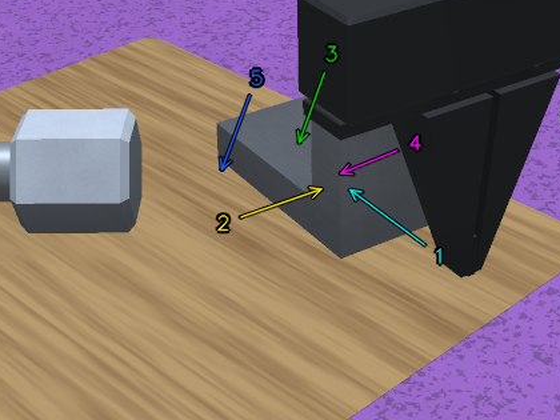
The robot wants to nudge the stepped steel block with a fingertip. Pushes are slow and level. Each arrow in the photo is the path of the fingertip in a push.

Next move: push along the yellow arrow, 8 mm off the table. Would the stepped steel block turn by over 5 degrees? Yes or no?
No
